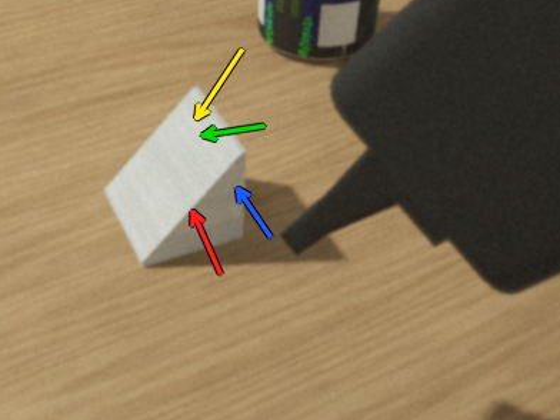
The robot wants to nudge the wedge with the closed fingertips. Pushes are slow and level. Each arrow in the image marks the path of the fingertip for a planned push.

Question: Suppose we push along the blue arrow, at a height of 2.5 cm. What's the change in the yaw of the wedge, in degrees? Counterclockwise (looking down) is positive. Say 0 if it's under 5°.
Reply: 8
